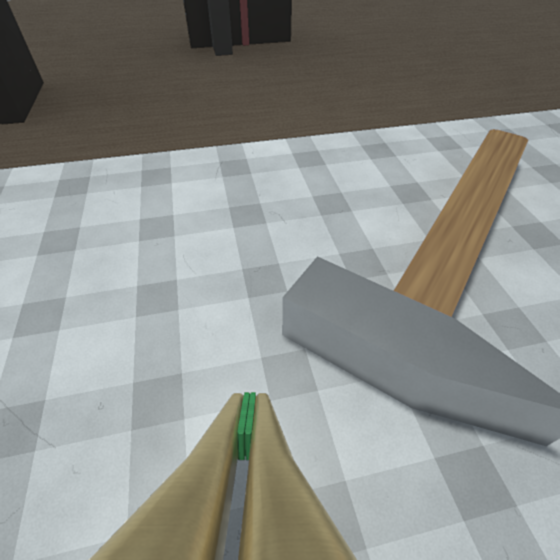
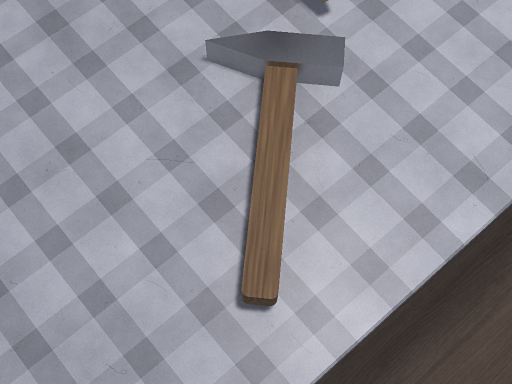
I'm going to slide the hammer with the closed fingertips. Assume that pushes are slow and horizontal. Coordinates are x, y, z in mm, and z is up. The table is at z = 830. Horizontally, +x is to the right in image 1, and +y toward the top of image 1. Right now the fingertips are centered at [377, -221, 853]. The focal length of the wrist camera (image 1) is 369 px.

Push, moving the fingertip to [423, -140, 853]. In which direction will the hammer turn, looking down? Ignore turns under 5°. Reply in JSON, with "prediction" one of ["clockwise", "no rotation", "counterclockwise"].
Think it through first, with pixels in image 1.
The push goes from [250, 404] to [348, 251].
In image 1, it goes mostly up.
The center of mass is at [400, 325]. Projected to the push's height, it's at [405, 315].
The push's line passes left of the center of mass.
Pushing up, left of the center of mass, turns it clockwise.
Answer: {"prediction": "clockwise"}

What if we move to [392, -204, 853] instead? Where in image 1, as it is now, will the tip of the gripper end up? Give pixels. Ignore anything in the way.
[288, 362]

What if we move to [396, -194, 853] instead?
[297, 341]

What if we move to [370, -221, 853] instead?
[232, 404]

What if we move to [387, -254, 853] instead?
[277, 508]
